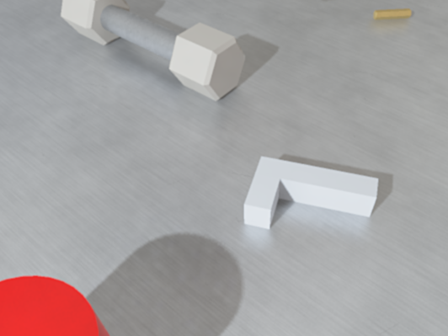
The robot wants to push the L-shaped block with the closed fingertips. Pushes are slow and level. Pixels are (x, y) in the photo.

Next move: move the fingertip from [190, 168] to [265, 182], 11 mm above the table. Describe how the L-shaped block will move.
It slides along with almost no turn.
